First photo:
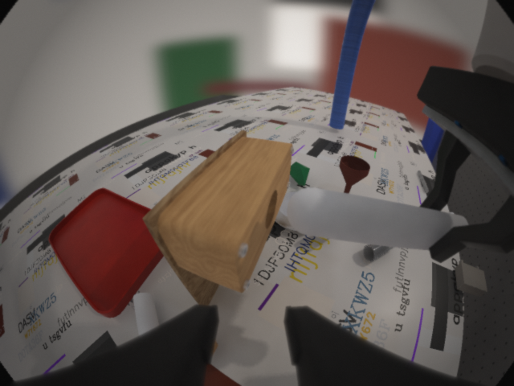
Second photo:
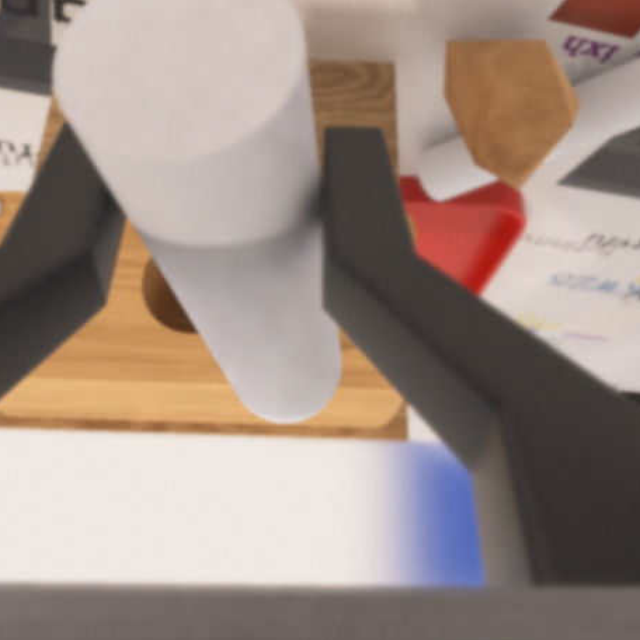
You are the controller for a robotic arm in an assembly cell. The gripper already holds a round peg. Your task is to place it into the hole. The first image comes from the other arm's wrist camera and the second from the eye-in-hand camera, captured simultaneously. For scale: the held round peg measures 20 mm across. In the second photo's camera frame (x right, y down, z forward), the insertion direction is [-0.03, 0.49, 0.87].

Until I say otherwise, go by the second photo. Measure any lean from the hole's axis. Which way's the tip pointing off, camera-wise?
Toward the camera.

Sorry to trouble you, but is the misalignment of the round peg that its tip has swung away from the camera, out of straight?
No

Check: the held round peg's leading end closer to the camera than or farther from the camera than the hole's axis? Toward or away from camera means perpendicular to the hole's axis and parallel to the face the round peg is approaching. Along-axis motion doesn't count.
closer

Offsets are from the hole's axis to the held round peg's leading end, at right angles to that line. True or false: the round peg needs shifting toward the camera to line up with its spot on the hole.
False

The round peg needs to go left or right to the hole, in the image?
Left
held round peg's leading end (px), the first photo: [287, 207]
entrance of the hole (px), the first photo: [271, 209]
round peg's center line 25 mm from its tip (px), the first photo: [344, 216]
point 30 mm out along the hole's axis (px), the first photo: [321, 220]
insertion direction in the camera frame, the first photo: [-0.94, -0.21, 0.27]
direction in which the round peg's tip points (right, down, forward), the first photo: [-0.97, -0.16, 0.20]
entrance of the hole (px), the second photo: [196, 280]
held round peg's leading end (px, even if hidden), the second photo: [290, 379]
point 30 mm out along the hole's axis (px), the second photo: [179, 221]
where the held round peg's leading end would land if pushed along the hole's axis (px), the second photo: [290, 394]
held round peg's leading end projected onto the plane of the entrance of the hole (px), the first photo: [260, 201]

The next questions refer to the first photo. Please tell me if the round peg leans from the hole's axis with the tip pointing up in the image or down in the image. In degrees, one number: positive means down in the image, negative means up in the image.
3
